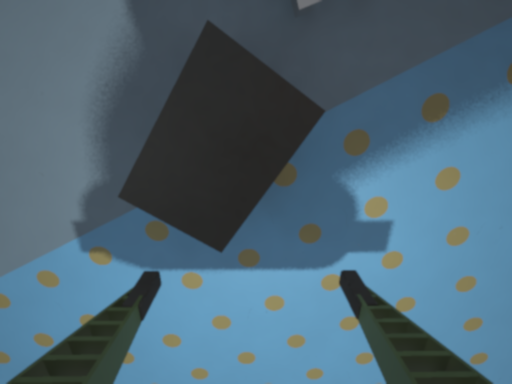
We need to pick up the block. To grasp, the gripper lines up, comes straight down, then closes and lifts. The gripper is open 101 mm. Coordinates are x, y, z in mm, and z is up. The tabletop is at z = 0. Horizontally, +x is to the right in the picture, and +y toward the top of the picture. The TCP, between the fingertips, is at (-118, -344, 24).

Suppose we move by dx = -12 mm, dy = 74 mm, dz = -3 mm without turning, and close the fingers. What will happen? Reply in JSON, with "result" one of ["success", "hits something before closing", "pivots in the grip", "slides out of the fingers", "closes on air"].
{"result": "success"}

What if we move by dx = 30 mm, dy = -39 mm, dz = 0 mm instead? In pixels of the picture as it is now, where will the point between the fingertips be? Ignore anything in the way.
(298, 326)

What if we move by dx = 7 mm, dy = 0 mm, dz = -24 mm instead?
(261, 252)

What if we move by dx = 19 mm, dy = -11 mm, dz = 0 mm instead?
(282, 291)

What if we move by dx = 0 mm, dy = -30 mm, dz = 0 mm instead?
(251, 316)
